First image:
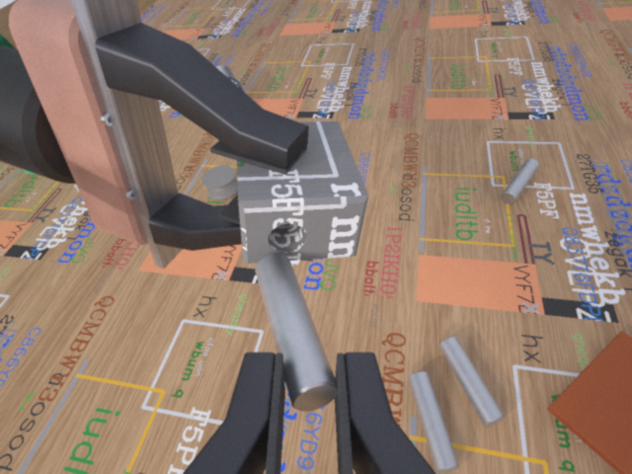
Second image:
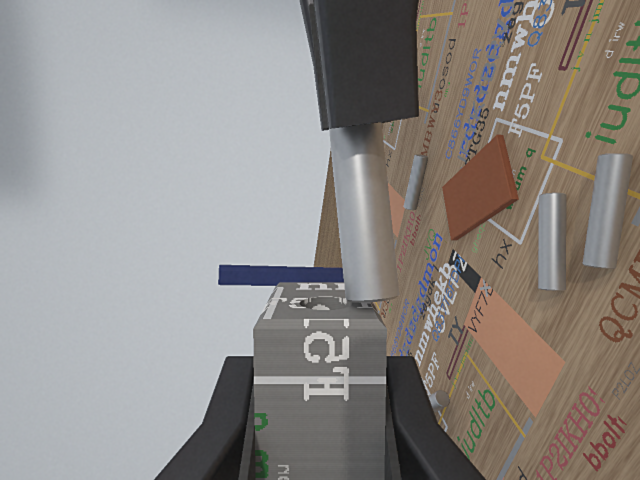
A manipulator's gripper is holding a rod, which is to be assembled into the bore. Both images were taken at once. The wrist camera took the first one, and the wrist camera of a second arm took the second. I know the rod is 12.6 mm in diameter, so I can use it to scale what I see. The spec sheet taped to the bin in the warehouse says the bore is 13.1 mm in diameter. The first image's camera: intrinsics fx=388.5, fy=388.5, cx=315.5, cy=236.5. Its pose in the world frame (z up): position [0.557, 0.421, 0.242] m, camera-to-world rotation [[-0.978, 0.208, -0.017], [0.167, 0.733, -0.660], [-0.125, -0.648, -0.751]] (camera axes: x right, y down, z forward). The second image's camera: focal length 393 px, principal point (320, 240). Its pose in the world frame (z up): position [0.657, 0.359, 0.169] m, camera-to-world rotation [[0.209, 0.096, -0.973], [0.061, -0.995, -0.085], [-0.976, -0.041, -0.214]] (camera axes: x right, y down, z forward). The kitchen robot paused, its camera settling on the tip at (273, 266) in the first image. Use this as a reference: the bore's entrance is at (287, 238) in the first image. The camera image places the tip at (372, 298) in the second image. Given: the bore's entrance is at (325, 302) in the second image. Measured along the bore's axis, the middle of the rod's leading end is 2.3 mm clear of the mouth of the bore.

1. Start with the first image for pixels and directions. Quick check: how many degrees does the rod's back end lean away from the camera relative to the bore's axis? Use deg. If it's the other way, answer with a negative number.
-5
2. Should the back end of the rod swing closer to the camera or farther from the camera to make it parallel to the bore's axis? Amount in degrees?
farther, 5°
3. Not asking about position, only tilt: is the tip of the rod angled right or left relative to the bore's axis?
left
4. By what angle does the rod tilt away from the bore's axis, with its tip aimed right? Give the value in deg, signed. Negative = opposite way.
-8
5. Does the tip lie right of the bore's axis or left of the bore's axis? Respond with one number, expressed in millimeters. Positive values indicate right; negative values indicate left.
-6.1
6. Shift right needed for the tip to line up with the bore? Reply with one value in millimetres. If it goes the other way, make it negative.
6.1
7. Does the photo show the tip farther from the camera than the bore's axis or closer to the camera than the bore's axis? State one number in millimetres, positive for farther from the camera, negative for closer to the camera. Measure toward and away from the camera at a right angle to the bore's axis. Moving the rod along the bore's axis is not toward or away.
10.4
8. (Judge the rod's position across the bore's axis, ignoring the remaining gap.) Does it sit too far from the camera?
Yes.
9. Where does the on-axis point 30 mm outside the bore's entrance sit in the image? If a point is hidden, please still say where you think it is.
(299, 313)
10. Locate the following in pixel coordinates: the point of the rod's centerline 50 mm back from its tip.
(316, 398)
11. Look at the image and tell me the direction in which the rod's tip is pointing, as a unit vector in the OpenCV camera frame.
[-0.30, -0.60, 0.74]
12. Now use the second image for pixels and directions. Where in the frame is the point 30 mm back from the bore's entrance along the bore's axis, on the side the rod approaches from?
(325, 180)
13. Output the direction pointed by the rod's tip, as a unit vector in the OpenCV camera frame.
[0.10, 0.99, -0.04]
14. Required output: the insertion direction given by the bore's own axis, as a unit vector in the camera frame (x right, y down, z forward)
[0.00, 1.00, 0.10]
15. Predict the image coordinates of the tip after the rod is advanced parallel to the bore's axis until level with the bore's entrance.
(372, 308)
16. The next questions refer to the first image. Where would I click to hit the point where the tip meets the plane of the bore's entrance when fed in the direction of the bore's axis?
(272, 261)
